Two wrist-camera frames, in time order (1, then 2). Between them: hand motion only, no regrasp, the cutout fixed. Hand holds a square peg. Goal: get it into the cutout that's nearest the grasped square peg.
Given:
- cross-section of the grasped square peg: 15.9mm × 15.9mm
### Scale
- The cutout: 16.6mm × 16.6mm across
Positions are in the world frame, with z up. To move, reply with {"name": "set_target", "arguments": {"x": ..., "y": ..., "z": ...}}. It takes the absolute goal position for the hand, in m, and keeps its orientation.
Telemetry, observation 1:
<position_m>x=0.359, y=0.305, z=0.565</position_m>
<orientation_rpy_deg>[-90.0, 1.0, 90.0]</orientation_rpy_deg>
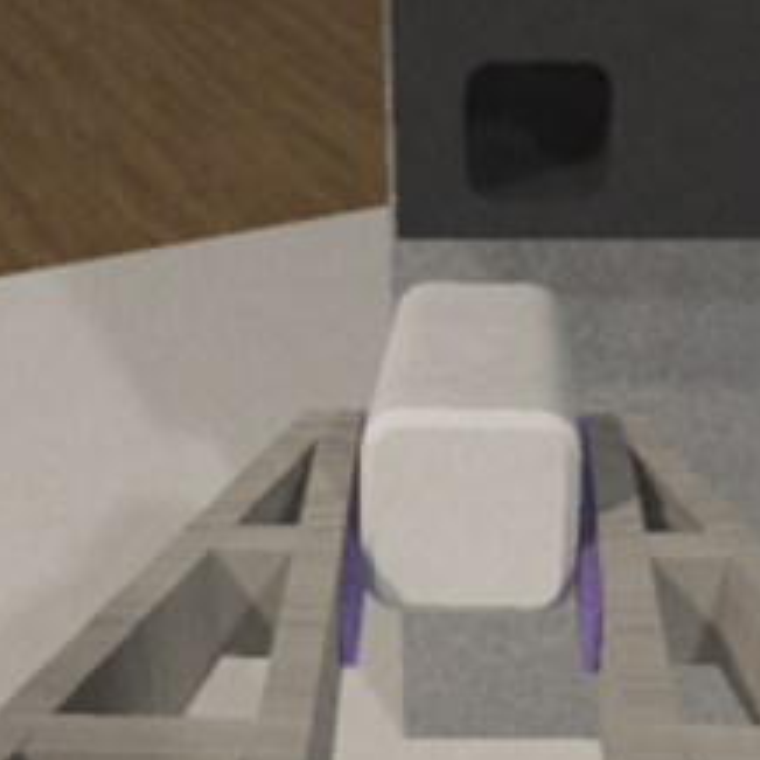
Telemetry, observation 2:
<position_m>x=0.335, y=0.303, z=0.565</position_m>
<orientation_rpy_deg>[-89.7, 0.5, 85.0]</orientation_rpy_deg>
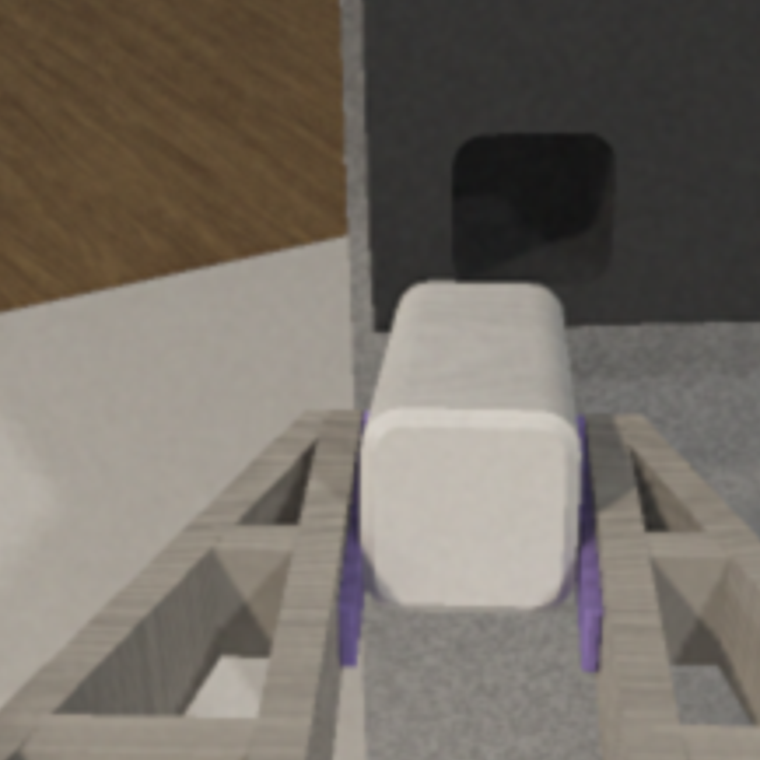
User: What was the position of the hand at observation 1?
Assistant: x=0.359, y=0.305, z=0.565

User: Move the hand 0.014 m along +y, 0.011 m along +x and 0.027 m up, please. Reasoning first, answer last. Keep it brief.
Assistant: Now at x=0.335, y=0.303, z=0.565
Move by x=0.011, y=0.014, z=0.027
x: 0.335 + 0.011 = 0.346
y: 0.303 + 0.014 = 0.317
z: 0.565 + 0.027 = 0.592
Answer: {"name": "set_target", "arguments": {"x": 0.346, "y": 0.317, "z": 0.592}}

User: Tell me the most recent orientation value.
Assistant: [-89.7, 0.5, 85.0]
